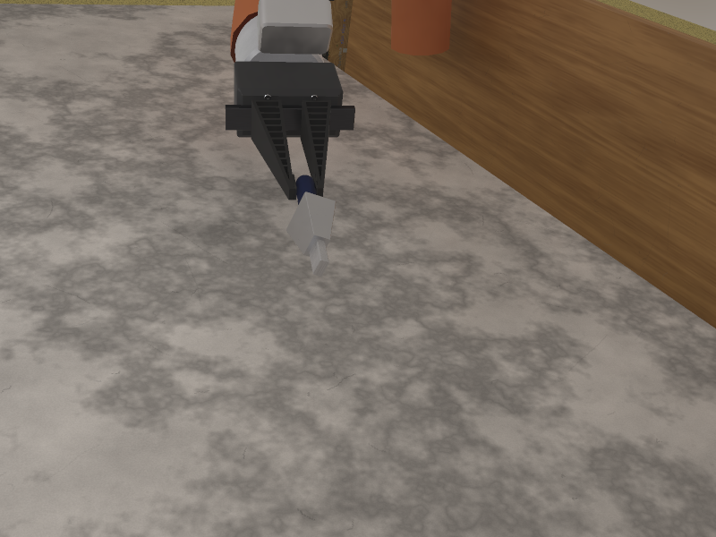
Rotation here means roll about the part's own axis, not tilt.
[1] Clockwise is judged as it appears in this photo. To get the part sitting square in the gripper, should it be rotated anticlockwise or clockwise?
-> anticlockwise
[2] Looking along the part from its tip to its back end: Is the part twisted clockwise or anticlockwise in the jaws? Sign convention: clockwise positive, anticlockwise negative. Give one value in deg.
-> 21
